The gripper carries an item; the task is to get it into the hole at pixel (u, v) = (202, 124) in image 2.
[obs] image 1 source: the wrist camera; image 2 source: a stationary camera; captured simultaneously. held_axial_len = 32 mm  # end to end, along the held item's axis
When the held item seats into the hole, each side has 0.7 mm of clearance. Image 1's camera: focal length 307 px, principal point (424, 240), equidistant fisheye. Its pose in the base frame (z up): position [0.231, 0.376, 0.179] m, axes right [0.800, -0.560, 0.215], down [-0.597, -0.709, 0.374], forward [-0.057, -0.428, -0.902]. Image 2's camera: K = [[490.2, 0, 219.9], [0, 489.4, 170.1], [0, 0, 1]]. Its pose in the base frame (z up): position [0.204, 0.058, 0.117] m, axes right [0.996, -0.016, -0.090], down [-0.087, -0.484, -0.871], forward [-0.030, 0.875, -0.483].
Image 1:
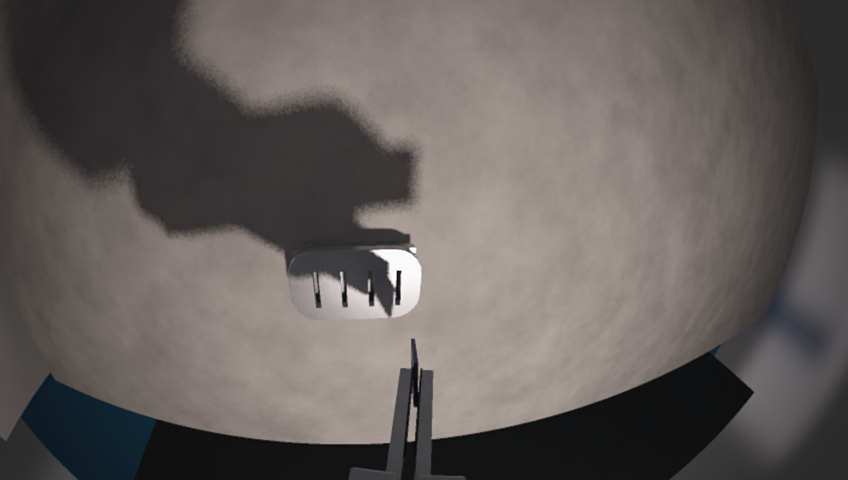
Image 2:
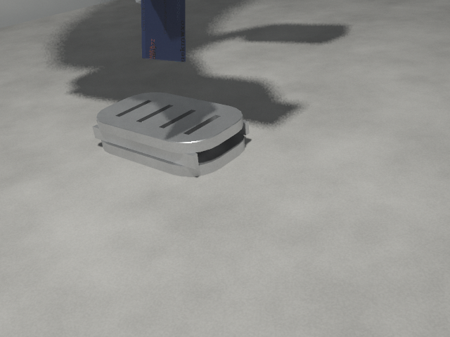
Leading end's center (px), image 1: (412, 358)
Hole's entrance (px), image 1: (398, 288)

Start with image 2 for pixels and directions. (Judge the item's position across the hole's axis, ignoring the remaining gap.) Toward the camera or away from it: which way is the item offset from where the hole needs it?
Toward

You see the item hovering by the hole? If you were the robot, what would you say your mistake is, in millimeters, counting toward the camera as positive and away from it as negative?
+17.7 mm
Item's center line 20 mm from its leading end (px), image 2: (164, 12)
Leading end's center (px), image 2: (164, 60)
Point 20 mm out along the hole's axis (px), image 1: (403, 306)

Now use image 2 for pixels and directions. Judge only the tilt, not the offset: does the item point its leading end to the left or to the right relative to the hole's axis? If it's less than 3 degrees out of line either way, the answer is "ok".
Left
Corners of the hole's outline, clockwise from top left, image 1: (396, 270), (401, 269), (400, 305), (395, 305)

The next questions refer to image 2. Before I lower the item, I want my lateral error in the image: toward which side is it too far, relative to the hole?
The left.

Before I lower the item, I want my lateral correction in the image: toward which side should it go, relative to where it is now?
The right.
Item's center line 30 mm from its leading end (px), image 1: (415, 384)
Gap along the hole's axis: 39.5 mm
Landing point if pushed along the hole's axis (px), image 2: (176, 142)

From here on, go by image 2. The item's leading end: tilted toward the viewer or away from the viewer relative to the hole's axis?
Toward

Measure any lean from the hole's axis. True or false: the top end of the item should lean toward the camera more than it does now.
True
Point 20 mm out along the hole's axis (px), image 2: (198, 86)
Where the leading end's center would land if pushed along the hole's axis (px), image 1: (401, 316)

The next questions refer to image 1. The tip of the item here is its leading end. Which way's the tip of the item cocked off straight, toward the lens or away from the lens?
Away
